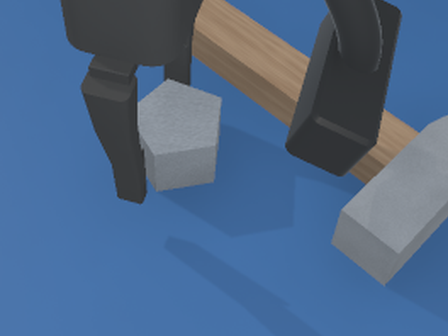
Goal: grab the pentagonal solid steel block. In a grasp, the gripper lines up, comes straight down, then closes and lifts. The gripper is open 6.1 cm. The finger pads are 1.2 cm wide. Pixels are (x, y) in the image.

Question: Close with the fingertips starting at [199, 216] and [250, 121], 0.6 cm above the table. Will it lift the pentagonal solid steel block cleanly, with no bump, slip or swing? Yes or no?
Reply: No
